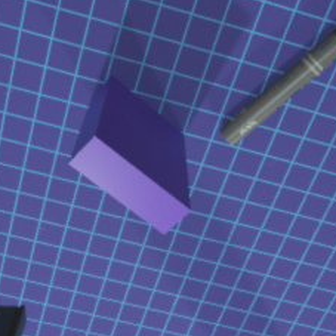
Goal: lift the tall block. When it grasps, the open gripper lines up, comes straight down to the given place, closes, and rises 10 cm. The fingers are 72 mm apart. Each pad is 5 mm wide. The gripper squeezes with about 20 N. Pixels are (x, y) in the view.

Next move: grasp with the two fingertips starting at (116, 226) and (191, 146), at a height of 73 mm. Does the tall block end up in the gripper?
Yes.
